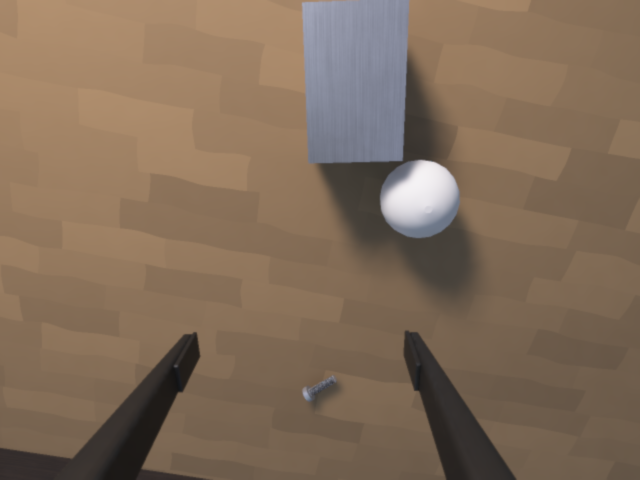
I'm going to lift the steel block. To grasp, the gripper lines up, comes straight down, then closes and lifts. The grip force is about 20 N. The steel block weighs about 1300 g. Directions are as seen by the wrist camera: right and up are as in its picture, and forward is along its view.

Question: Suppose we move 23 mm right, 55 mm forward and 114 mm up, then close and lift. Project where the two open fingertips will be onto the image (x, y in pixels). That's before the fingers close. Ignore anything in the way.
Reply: (280, 82) and (426, 78)

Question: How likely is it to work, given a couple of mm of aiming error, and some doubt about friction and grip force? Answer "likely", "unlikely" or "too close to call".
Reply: too close to call

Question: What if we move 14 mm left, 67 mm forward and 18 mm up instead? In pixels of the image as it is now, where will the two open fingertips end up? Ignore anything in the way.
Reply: (212, 274) and (348, 273)

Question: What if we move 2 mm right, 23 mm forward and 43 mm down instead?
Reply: (221, 436) and (396, 435)

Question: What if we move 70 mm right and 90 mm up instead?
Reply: (400, 86) and (607, 81)

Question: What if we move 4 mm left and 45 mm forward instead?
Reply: (221, 318) and (374, 316)

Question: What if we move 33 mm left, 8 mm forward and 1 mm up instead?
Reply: (117, 334) and (310, 333)

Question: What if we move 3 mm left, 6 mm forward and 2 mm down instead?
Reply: (196, 346) and (392, 344)

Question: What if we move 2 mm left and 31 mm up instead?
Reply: (194, 254) and (399, 251)

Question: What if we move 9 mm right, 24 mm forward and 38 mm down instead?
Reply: (238, 421) and (412, 420)
